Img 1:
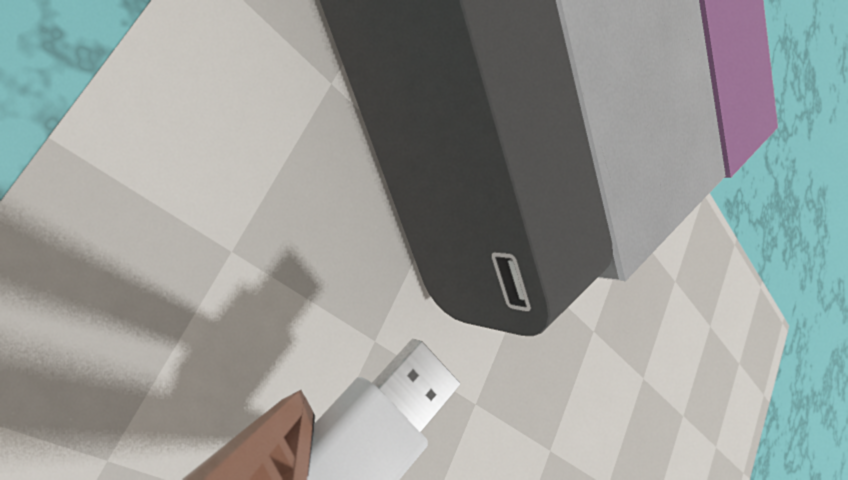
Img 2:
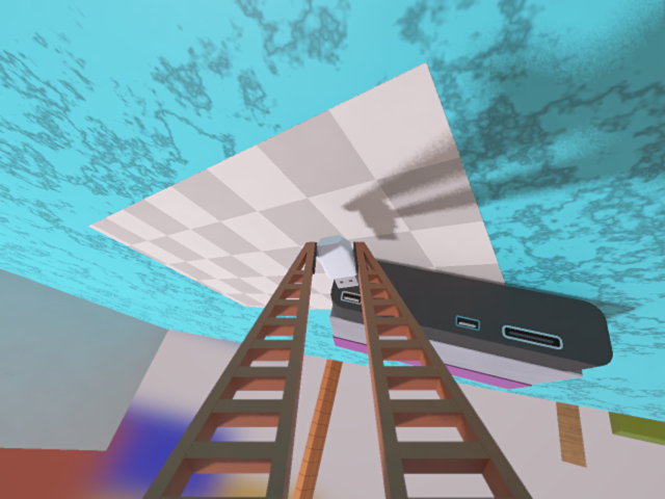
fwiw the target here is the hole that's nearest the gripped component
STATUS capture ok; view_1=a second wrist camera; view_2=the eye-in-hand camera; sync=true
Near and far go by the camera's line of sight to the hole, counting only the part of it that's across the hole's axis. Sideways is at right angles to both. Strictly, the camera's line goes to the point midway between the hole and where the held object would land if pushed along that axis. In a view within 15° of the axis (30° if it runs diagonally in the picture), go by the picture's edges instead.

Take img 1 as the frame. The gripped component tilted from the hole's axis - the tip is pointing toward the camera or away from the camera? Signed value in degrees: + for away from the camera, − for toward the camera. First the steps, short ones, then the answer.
If it were straight, the gripped component would be seen about 61° from end-on
It's seen about 78° from end-on
Its back end leans 78 - 61 = 17° away from the camera, so its tip points toward the camera
=> -17

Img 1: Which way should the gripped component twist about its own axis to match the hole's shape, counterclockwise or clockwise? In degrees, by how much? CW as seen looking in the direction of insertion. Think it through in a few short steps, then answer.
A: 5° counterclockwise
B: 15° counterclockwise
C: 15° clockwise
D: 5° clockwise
Across its tip, its midline runs from (417,338) to (456,381)
Matched to the hole, that would run from (421,340) to (451,379)
So it's rolled about 15° counterclockwise
=> C

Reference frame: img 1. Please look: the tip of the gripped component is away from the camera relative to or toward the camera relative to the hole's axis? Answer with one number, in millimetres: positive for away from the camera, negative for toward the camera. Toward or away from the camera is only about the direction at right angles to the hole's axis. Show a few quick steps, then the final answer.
Img 1: tip at (436,360), hole at (511,282)
Img 2: tip at (348,283), hole at (351,297)
Let g be the gap along the axis, d the offset away from img 1's camera, and s the offset downward in img 1
s ≈ 2.1 mm
In img 1 it looks 20.4 mm out along the axis: 0.78 g + 0.63 d - 0.01 s = 20.4
In img 2 it looks 7.8 mm out along the axis: 0.34 g + 0.86 d - 0.37 s = 7.8
Solving: g = 26.6 mm, d = -0.6 mm
=> -0.6

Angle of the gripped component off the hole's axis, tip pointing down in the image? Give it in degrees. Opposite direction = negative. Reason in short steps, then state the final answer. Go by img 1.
Tip at (436,360)
20 mm back along its center line: (364,443)
If it were straight, that would be at (359,428)
The difference has a component of 14.6 px down in the image
At about 5.79 px/mm, that's 14.6 / 5.79 = 2.5 mm
Its back end leans asin(2.5 / 20) = 7° that way, so its tip points up in the image
=> -7

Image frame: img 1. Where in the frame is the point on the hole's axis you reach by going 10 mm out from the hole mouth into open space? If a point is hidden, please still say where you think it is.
(482,306)

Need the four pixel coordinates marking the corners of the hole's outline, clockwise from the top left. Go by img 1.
(494,256), (512,257), (527,307), (509,304)

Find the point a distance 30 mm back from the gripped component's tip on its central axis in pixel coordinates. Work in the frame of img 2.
(334,250)

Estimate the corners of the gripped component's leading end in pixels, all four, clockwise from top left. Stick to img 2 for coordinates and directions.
(338,282), (358,279), (358,285), (338,288)

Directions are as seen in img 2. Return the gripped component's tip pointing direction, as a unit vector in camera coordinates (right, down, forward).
[0.28, 0.65, 0.71]

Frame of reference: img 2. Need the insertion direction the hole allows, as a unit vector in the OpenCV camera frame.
[0.06, 0.49, 0.87]

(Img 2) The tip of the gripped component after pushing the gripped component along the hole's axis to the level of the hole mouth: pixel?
(349,299)

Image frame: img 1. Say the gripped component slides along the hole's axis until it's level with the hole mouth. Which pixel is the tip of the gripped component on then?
(518,288)

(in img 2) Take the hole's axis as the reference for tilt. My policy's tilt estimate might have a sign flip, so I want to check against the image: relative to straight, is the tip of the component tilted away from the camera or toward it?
The tip is tilted toward the camera.

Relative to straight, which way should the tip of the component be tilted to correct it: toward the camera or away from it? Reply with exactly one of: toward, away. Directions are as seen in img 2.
away
